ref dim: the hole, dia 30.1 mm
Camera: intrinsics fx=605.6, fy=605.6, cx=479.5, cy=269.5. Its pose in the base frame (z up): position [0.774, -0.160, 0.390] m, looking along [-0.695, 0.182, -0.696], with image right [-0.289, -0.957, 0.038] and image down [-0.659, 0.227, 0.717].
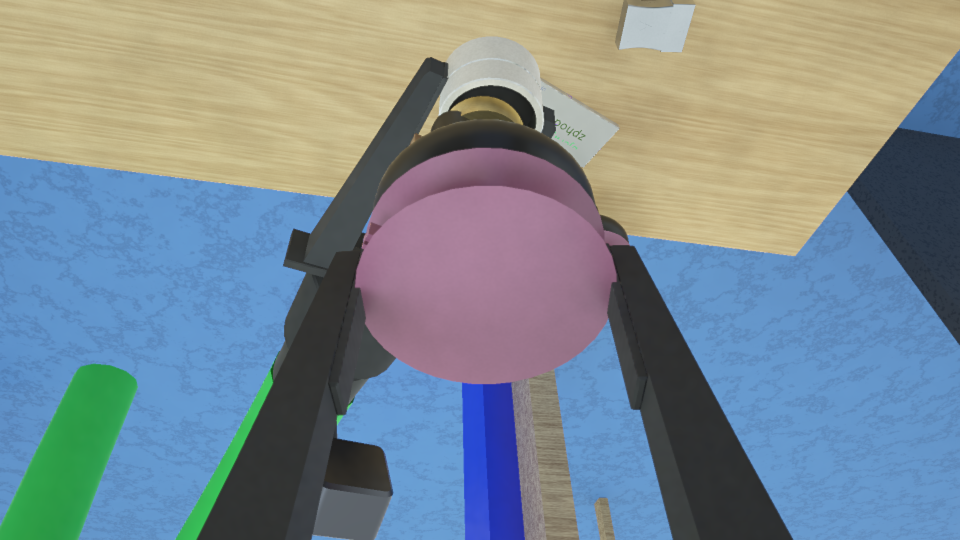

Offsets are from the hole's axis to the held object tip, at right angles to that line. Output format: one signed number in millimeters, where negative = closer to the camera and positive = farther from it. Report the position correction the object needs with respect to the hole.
-1
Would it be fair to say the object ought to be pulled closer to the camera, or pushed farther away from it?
pulled
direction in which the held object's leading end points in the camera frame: [-0.01, -0.62, 0.78]
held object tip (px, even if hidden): (482, 134)
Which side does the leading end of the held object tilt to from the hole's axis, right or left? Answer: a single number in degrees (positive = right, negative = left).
-1
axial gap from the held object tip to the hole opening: 5 mm
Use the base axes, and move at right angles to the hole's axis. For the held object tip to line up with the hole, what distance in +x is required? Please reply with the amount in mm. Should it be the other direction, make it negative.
0
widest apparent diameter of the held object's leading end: 79 px
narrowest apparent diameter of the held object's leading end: 72 px
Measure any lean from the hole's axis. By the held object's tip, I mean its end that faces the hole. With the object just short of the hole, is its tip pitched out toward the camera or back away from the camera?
Back away from the camera
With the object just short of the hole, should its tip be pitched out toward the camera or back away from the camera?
Out toward the camera
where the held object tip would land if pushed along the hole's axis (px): (482, 125)
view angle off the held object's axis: 26°
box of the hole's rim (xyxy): [445, 85, 536, 157]
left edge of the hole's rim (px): (445, 123)
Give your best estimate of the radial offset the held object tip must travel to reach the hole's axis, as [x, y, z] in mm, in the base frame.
[-0.1, -2.9, 0.2]
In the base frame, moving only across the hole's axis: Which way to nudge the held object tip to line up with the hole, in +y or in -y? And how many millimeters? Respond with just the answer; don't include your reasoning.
-y, 3 mm
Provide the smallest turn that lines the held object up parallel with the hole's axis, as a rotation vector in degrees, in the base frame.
[-5, -13, 1]
